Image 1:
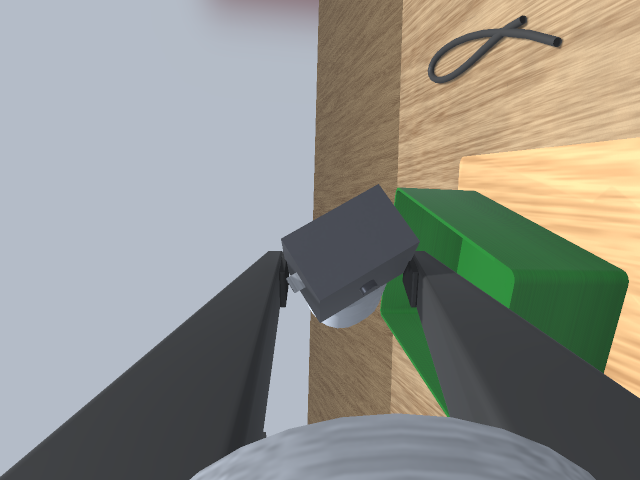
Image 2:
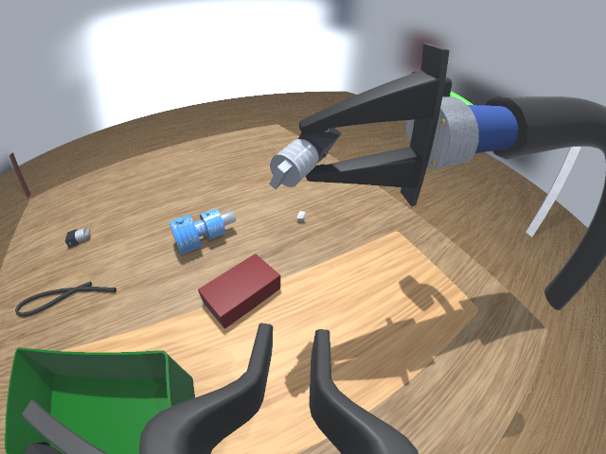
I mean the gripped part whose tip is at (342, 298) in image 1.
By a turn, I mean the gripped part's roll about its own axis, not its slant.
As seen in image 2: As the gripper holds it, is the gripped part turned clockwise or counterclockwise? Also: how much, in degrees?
clockwise, 31.4 deg
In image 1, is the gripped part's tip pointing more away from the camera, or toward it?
away
